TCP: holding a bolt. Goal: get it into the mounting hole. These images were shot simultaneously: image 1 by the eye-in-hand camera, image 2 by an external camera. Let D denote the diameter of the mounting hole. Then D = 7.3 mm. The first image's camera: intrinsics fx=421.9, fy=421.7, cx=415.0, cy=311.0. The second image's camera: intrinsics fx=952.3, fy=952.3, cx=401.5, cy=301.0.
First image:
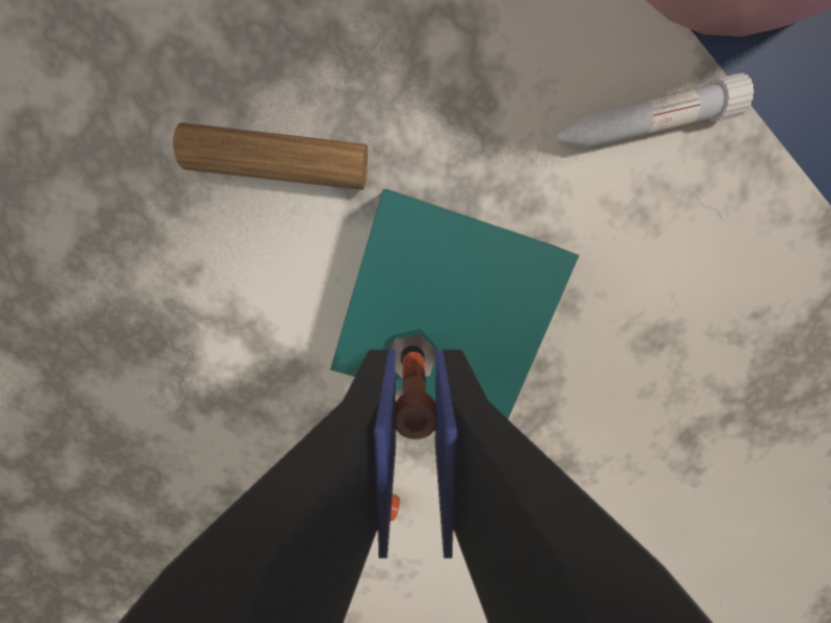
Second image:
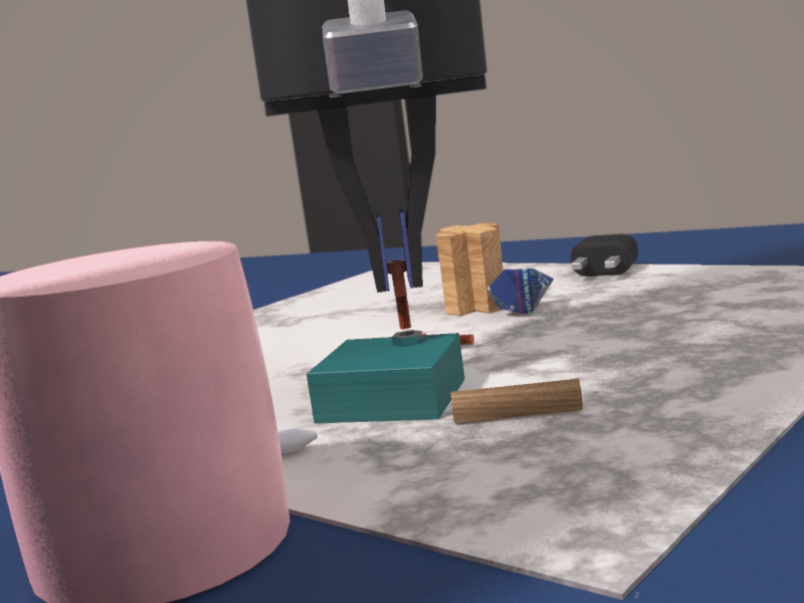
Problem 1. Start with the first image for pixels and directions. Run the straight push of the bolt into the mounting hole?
Yes. It's lined up and straight, so push it straight in.
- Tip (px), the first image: (413, 361)
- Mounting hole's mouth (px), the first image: (412, 357)
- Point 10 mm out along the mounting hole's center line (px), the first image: (412, 372)
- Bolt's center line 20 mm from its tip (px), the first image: (414, 395)
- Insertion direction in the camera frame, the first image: [-0.01, -0.28, 0.96]
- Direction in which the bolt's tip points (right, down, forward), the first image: [-0.02, -0.28, 0.96]
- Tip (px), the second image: (405, 327)
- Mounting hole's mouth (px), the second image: (407, 333)
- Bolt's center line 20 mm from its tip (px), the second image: (399, 286)
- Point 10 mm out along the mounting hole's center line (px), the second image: (404, 312)
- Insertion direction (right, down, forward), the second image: [0.13, 0.97, 0.21]
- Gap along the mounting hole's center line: 2.8 mm
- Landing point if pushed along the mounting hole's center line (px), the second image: (406, 333)
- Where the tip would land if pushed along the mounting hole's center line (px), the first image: (413, 357)
